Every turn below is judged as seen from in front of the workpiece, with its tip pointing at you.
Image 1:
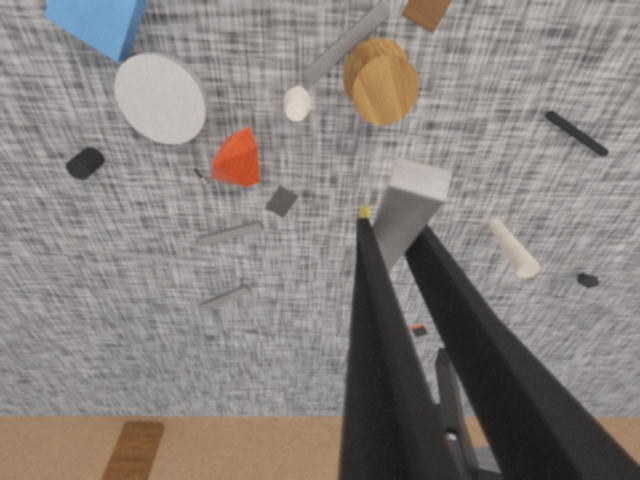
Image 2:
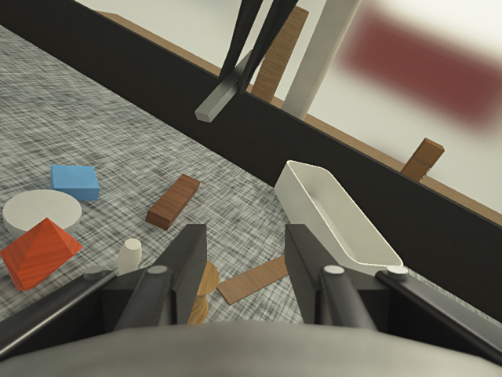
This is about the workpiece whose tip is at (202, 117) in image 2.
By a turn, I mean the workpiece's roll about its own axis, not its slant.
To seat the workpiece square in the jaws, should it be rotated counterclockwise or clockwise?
clockwise
